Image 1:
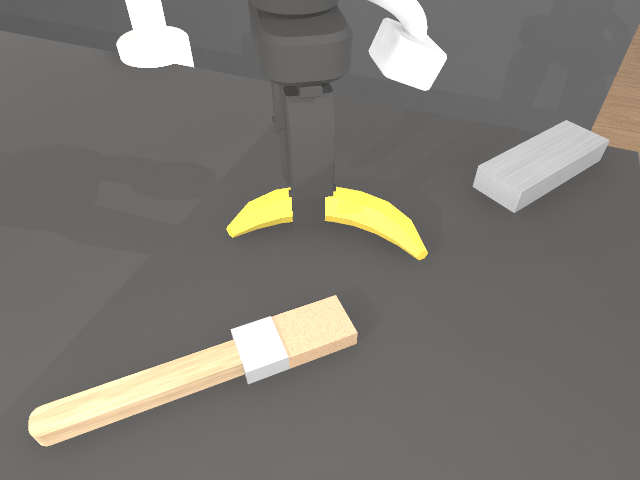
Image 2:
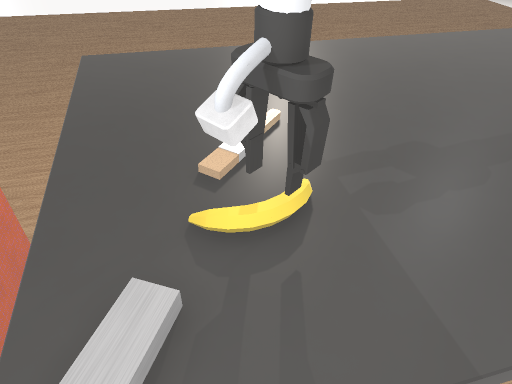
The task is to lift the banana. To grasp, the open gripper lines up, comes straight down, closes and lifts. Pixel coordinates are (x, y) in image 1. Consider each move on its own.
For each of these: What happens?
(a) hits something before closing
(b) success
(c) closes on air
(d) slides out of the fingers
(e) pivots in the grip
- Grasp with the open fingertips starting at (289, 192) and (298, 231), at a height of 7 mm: b
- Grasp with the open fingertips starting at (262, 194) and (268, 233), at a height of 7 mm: b
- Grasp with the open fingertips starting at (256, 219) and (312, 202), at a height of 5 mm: a
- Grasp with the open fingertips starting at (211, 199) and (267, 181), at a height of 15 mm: c
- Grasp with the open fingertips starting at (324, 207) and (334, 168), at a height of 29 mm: c
